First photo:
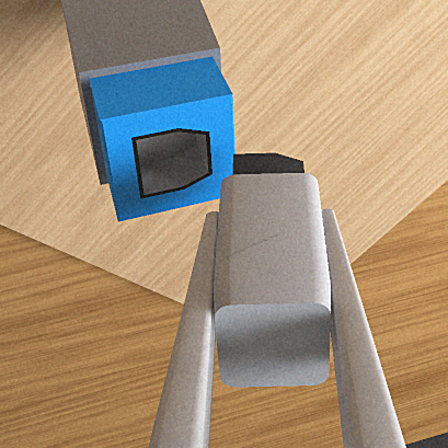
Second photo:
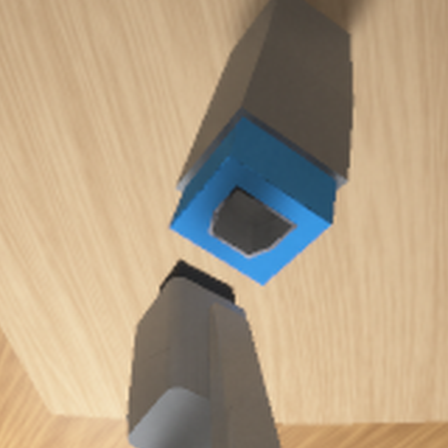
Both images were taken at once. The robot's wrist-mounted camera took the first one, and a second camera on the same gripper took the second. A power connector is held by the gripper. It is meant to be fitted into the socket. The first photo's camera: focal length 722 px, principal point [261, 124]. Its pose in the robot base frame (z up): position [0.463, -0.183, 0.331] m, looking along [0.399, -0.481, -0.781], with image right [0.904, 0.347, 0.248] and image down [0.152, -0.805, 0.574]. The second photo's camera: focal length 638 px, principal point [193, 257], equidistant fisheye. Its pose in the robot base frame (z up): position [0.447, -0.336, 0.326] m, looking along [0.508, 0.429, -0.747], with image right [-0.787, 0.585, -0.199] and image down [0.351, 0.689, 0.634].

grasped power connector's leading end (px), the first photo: [269, 181]
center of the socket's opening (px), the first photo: [174, 161]
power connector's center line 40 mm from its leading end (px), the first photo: [272, 325]
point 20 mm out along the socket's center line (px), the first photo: [197, 223]
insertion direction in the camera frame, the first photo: [-0.32, -0.56, 0.77]
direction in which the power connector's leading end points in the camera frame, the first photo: [-0.01, -0.52, 0.85]
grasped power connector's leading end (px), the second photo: [190, 294]
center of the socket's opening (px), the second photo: [247, 226]
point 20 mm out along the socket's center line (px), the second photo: [230, 288]
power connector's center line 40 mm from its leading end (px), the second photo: [191, 416]
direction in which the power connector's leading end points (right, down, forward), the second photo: [-0.01, -0.52, 0.85]
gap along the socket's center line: 11 mm
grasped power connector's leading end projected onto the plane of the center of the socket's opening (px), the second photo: [200, 263]
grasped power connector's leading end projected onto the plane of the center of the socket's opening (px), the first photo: [253, 151]
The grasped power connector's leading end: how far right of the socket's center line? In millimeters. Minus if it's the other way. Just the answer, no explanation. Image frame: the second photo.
-8
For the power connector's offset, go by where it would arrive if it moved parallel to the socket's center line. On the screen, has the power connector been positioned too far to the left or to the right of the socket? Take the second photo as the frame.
It has been positioned too far to the left.
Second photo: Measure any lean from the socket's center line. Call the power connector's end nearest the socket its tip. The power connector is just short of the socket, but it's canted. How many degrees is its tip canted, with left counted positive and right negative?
+11.1°
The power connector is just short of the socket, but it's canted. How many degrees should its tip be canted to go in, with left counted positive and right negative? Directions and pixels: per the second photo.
-11.1°
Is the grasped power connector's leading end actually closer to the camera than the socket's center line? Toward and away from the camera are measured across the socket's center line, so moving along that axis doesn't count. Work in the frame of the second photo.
no
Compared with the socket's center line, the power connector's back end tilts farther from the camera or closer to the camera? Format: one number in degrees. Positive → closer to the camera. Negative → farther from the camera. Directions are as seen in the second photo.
15.2
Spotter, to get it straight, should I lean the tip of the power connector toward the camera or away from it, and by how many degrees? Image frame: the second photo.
Toward the camera, 15.2°
